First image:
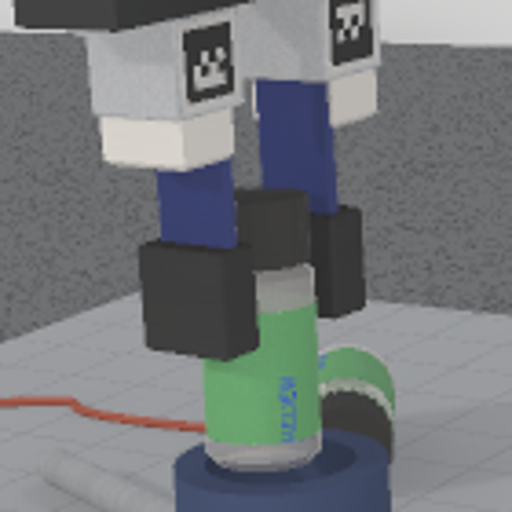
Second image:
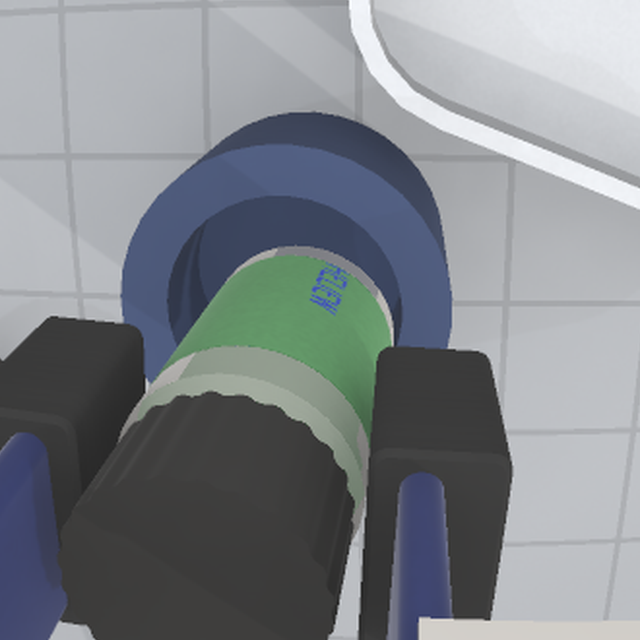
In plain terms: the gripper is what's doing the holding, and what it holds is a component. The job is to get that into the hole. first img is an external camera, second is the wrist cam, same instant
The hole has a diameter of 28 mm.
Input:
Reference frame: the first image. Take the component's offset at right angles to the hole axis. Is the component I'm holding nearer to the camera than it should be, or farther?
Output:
It's nearer than it should be.
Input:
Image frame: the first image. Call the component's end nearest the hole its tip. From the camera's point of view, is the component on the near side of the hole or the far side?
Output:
The near side.
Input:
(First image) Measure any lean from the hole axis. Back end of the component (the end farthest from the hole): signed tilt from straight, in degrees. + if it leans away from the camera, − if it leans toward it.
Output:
3°
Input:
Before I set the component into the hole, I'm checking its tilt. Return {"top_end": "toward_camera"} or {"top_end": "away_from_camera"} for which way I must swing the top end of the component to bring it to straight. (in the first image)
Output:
{"top_end": "toward_camera"}
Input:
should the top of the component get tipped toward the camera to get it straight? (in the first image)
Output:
yes
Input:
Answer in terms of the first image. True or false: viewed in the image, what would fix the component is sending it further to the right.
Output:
True
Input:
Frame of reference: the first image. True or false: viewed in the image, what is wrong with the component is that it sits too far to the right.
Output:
False
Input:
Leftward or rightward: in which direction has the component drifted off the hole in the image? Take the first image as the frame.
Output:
Leftward
